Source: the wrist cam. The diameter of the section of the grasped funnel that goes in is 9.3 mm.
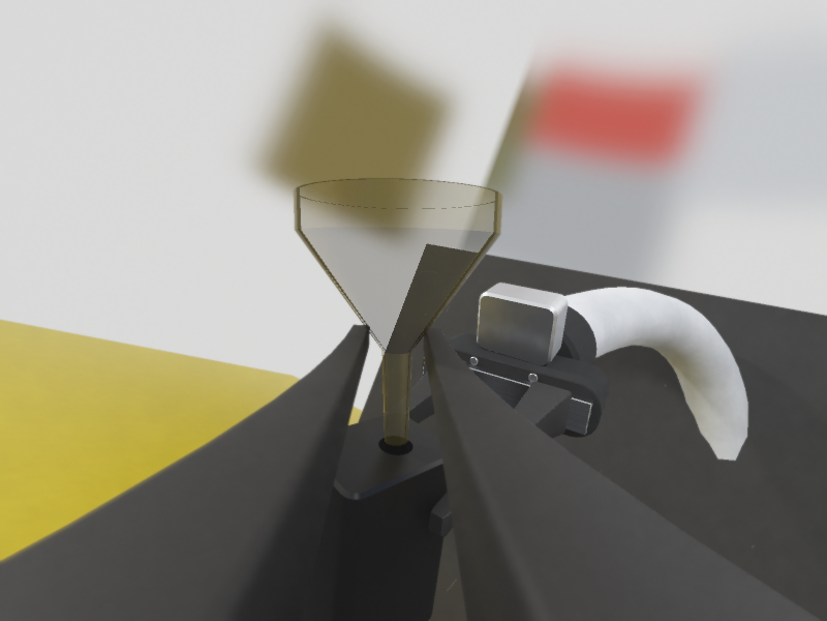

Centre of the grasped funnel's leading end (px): [396, 439]
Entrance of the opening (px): [395, 445]
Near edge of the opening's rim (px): [394, 455]
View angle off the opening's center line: 59°
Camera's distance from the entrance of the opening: 12.6 cm
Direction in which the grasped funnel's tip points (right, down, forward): [-0.02, 0.99, 0.16]
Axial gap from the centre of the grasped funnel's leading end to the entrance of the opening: 2 mm
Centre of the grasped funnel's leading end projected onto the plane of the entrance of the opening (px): [395, 444]
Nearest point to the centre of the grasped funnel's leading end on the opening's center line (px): [396, 440]
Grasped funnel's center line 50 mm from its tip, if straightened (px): [414, 283]

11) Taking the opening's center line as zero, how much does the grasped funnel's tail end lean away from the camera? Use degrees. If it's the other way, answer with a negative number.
2

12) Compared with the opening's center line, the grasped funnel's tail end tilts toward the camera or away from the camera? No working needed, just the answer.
Away

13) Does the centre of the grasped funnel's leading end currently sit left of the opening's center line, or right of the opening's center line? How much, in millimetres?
0 mm

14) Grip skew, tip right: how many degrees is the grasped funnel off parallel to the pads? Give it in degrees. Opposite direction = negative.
2

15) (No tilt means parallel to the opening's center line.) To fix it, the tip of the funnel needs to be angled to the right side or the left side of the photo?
It needs to be angled to the left side.

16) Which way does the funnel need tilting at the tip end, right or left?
Left

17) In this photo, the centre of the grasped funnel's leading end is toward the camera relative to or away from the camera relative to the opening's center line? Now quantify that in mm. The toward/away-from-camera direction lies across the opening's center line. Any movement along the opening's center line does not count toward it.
Away, 1 mm

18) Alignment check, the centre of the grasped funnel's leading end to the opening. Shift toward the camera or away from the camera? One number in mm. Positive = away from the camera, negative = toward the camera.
-1
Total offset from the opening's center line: 1 mm
